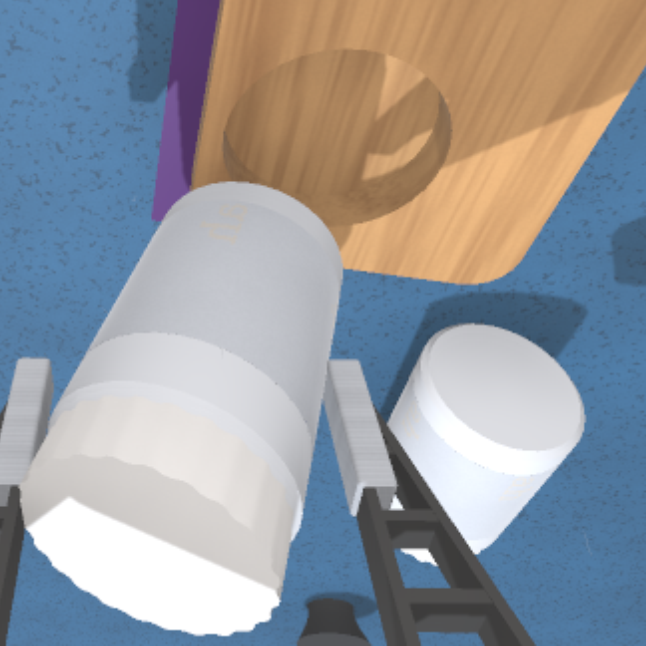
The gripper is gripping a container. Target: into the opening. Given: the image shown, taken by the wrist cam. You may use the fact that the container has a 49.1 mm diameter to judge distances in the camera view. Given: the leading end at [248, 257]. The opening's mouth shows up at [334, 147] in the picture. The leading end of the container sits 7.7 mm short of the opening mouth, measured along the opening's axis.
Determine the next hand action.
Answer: Swing the container's back end 12° to the right and 10° away from the viewer, pivoting on its leading end. Shift the container 23 mm to the right and 29 mm toward the viewer. Then push it straight in.
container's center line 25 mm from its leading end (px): [225, 321]
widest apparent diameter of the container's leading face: 172 px
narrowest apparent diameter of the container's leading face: 132 px
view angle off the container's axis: 39°
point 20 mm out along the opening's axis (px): [343, 202]
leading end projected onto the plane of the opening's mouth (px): [248, 236]
